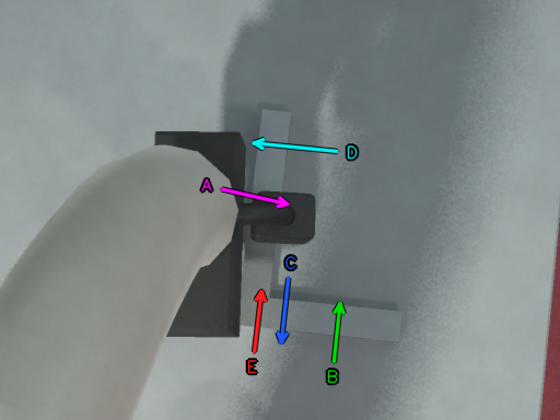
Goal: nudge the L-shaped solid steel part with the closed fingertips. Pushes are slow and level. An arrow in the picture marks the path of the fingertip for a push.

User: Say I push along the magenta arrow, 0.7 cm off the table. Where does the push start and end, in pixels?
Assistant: From (222, 189) to (287, 204)

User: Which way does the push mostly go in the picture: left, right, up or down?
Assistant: right

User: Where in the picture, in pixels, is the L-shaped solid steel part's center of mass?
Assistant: (290, 255)

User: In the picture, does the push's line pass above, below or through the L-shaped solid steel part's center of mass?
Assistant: Above it

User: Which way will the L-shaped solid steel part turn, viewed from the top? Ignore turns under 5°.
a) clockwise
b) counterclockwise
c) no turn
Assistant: a
